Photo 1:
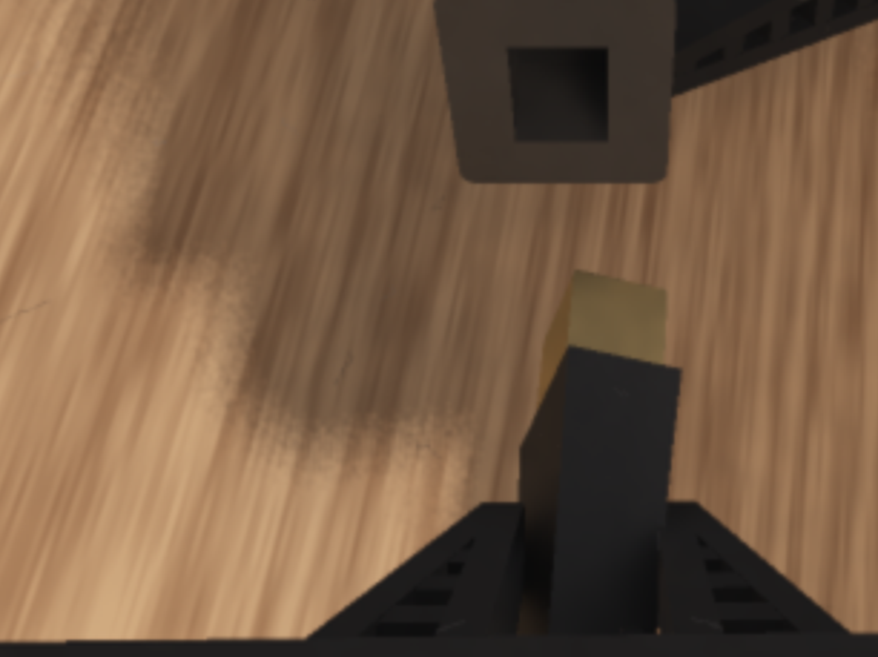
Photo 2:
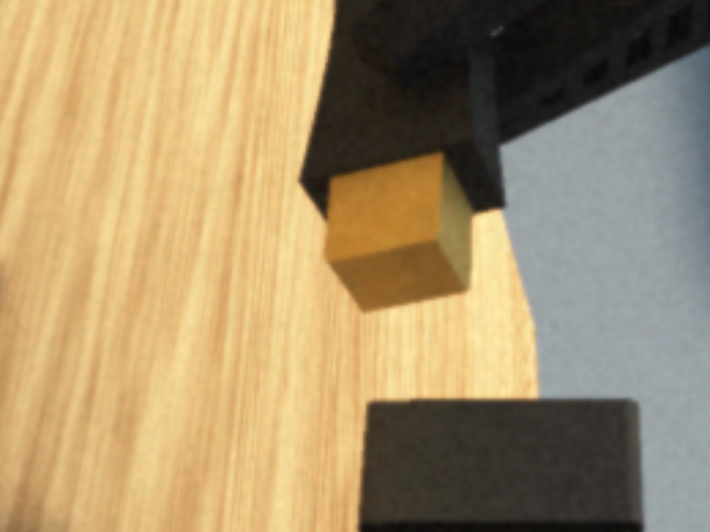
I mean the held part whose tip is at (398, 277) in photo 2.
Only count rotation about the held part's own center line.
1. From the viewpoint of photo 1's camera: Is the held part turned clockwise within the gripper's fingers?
Yes
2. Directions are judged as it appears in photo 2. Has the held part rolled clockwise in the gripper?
No
